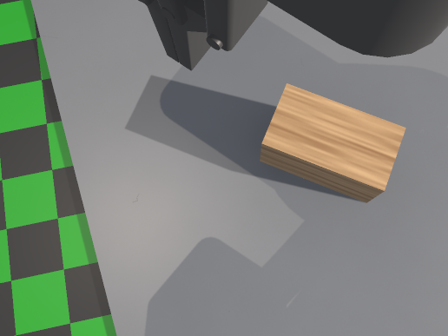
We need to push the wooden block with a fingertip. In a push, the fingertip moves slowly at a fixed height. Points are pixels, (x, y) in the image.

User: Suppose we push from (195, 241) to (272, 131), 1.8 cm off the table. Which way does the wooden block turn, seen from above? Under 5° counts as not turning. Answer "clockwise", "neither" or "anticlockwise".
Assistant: clockwise

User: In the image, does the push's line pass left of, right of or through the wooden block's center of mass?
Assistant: Left of it

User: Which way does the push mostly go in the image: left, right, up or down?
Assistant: up
